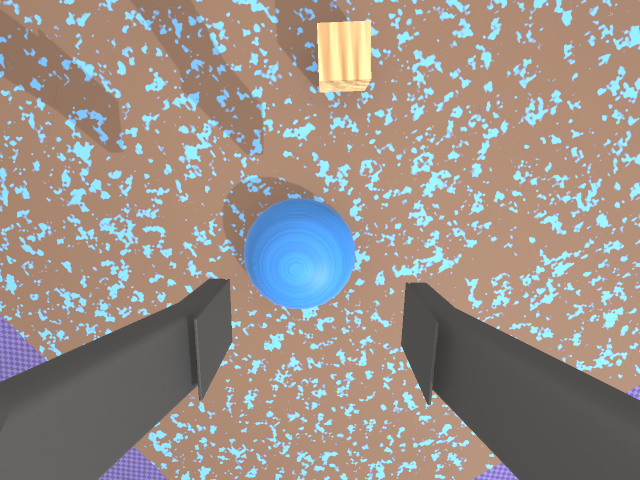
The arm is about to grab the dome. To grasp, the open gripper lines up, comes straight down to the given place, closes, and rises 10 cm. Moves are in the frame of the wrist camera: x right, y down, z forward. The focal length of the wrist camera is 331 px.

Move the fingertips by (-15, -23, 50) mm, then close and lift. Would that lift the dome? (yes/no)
no
